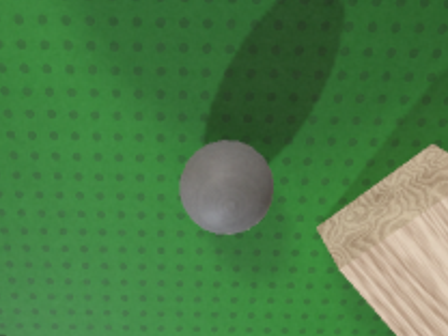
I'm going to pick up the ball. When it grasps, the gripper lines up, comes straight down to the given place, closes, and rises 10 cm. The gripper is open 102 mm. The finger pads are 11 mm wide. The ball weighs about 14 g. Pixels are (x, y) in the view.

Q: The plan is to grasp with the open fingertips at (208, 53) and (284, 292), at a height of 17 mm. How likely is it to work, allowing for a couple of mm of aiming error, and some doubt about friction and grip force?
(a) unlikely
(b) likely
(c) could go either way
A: c
